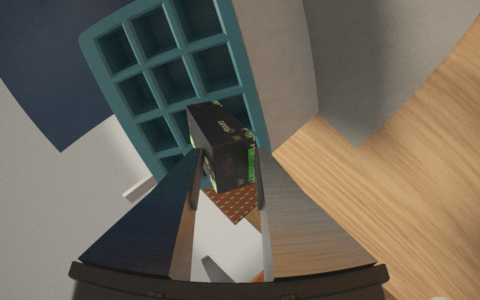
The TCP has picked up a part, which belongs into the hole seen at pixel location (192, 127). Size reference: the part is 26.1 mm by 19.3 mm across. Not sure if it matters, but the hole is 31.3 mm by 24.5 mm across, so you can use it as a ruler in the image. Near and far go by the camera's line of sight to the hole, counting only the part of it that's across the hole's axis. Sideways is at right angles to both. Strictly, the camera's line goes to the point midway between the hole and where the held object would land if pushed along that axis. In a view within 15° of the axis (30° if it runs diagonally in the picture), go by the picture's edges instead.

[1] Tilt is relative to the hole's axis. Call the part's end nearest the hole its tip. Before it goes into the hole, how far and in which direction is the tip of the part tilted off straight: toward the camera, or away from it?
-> 15° away from the camera

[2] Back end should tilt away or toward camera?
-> away

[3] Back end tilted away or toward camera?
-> toward

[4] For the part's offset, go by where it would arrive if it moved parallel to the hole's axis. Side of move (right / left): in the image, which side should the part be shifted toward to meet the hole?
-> Left

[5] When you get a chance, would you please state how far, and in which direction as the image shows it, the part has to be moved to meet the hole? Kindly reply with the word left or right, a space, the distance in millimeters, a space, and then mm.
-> left 5.6 mm

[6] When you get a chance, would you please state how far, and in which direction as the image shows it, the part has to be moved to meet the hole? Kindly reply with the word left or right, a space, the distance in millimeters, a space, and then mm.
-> left 5.6 mm

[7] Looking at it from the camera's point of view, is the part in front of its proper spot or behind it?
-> front

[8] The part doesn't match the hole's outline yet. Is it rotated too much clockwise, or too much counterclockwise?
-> It's rotated too much clockwise.

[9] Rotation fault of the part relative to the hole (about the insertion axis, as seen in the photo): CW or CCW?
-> CW

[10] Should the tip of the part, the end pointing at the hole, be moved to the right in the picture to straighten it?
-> Yes
